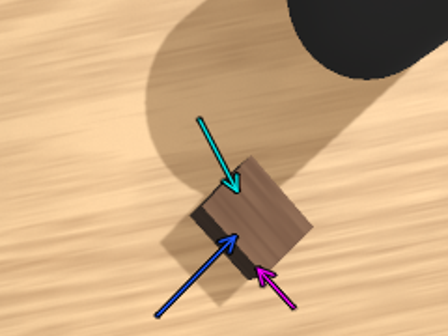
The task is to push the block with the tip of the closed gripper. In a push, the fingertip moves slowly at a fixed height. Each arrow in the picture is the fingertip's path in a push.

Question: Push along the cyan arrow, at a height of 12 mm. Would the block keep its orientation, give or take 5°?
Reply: Yes.
